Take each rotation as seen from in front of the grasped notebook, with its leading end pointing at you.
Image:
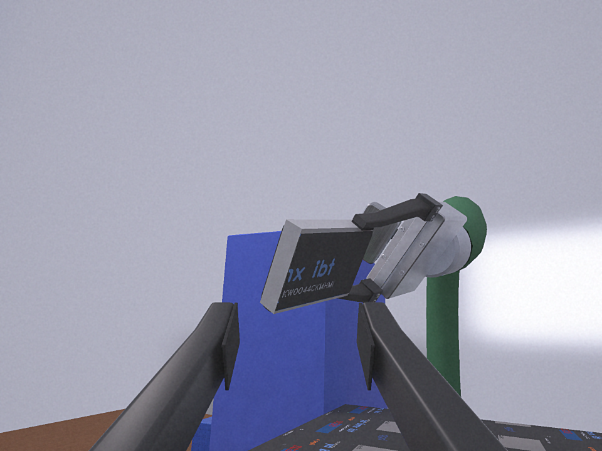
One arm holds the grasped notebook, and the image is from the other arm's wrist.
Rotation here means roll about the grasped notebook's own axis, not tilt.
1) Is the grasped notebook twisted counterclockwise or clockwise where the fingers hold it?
counterclockwise

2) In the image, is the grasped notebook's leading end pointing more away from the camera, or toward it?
toward
